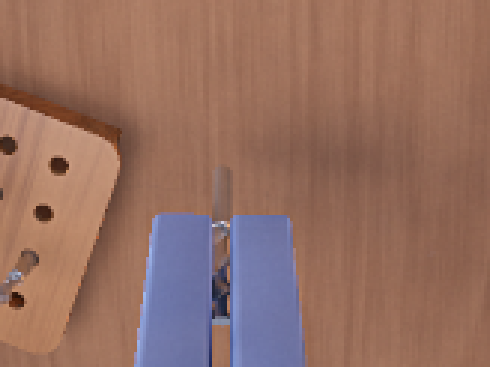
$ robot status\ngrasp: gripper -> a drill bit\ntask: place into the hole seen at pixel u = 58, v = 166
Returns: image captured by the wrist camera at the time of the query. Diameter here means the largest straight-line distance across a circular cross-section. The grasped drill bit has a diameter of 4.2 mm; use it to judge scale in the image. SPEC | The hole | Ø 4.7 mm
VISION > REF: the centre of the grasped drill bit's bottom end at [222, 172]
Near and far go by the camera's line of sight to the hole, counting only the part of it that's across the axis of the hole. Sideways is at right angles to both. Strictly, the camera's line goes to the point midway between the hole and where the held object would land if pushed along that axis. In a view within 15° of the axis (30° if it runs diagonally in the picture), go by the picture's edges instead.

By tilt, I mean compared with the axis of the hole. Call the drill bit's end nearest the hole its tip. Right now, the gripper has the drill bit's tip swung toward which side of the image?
Left
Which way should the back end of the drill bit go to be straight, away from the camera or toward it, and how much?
Toward the camera, 3 degrees.
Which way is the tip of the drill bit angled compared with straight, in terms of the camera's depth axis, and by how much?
Toward the camera, 3°
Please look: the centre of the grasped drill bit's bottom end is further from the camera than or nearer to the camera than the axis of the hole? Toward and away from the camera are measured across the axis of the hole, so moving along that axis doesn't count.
nearer
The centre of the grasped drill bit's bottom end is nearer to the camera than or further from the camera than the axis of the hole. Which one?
nearer
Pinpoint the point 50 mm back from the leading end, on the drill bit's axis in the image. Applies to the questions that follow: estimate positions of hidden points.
[221, 295]
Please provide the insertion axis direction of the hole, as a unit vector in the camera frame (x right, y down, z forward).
[0.12, -0.20, 0.97]
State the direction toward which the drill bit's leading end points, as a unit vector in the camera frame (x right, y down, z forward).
[0.01, -0.32, 0.95]
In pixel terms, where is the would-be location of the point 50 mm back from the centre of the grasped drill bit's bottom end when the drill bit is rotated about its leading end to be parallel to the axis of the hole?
[192, 265]
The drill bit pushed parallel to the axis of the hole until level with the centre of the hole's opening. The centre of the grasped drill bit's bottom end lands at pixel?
[223, 170]
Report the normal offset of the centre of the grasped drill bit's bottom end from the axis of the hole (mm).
39.5 mm
